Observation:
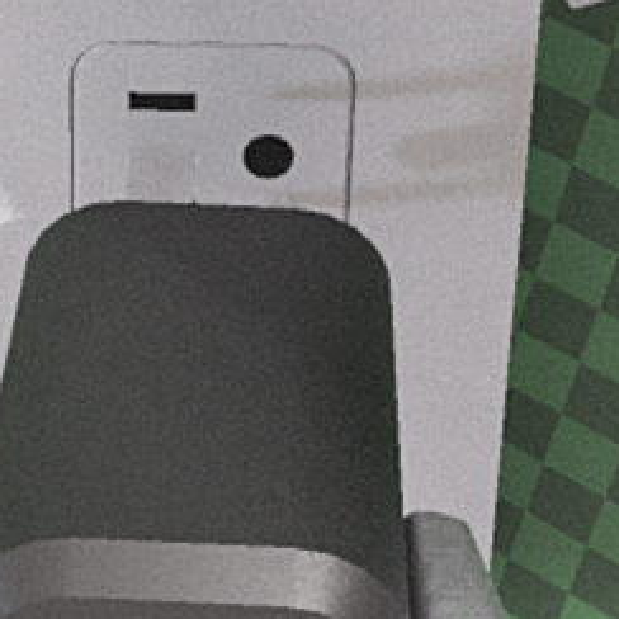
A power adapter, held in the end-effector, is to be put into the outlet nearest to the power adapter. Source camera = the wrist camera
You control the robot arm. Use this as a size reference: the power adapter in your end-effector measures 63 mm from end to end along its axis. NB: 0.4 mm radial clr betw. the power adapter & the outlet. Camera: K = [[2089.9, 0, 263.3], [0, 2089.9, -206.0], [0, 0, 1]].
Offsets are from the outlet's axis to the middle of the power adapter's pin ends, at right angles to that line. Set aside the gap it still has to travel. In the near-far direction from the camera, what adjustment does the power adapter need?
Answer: Move it nearer the camera.
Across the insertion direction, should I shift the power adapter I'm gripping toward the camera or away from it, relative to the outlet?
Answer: I should shift it toward the camera.
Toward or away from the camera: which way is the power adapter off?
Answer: Away from the camera
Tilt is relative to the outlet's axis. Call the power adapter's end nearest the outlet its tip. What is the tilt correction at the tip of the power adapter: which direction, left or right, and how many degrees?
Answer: Left, 2°
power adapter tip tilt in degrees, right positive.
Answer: 2
